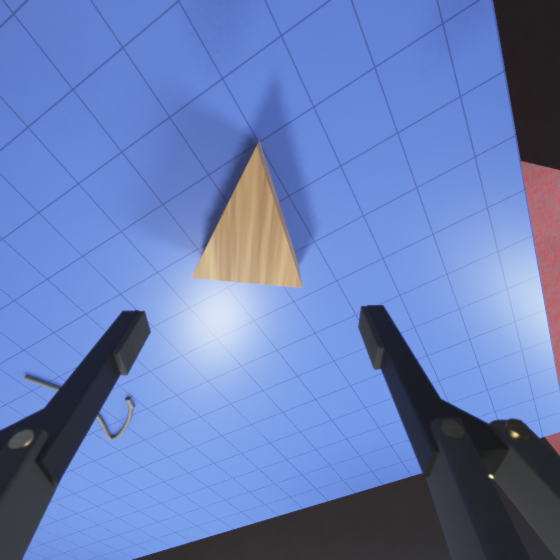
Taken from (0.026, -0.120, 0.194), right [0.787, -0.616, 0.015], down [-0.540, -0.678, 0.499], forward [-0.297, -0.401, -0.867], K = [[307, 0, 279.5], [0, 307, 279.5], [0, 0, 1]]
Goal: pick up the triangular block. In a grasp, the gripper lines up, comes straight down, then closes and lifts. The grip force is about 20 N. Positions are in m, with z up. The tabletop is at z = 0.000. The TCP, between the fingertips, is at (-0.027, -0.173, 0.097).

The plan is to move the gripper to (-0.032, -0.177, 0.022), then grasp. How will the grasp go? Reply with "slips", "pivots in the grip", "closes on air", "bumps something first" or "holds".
holds

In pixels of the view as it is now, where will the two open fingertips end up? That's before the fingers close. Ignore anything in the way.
(191, 254) and (326, 251)

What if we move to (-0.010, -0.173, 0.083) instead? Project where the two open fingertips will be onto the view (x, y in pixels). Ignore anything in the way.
(186, 281) and (386, 277)

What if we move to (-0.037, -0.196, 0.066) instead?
(192, 322) and (351, 319)
